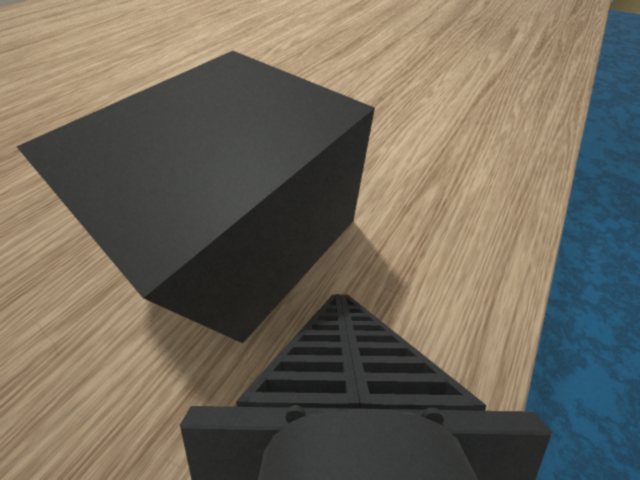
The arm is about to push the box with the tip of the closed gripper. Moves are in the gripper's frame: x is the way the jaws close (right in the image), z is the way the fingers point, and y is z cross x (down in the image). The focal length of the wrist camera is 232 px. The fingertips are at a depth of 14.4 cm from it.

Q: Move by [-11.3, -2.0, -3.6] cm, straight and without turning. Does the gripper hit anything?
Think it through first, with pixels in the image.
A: Path of the gripper's tip: [340, 298] to [98, 296]
Height above the table: 0.6 cm to 4.5 cm
After 3.7 cm, a finger hits the box at [272, 293].
Answer: Yes

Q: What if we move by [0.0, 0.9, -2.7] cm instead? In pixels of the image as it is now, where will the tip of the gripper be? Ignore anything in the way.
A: [343, 340]

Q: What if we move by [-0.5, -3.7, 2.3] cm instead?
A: [331, 232]
